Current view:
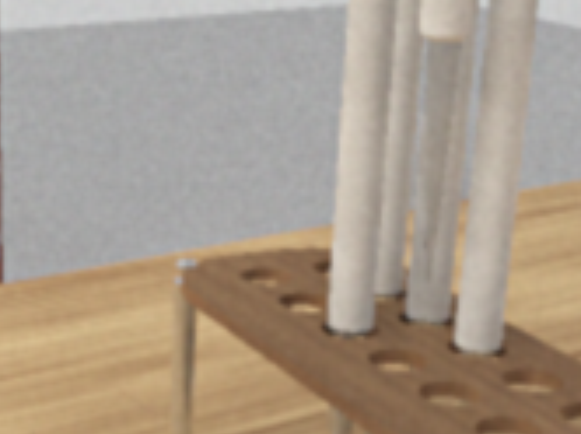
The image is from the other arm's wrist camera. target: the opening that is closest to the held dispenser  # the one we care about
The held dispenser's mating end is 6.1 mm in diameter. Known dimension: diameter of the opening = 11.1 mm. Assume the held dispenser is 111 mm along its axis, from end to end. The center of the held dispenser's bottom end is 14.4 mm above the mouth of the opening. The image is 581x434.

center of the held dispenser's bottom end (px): [427, 281]
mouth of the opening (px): [398, 359]
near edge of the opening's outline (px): [396, 370]
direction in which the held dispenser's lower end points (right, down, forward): [-0.03, 0.91, 0.40]
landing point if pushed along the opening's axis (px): [420, 356]
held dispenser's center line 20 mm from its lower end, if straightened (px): [437, 170]
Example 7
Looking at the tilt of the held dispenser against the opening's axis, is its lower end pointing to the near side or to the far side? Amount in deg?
0 deg
